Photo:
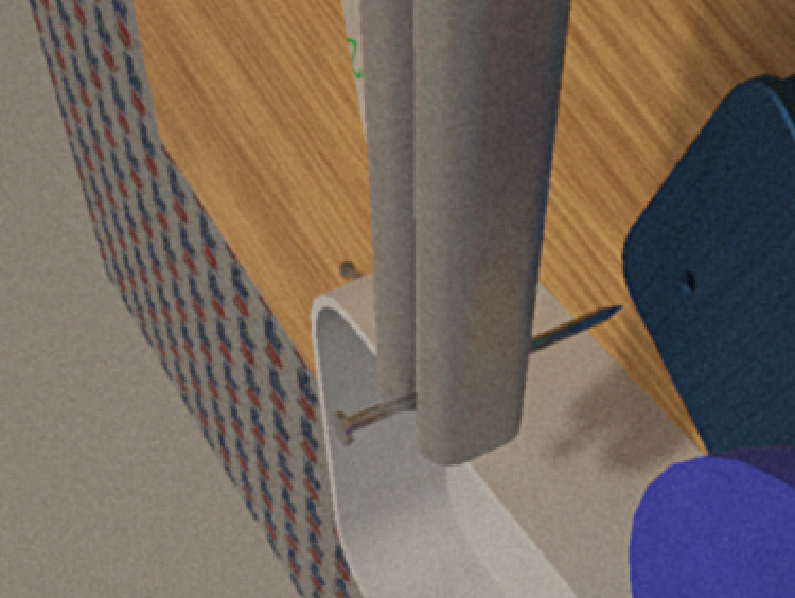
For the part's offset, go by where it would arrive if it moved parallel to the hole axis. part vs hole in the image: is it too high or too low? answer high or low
high
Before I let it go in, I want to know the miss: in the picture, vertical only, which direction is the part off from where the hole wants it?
Up
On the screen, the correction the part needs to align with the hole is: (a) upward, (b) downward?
(b) downward
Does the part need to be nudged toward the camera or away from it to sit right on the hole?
Away from it
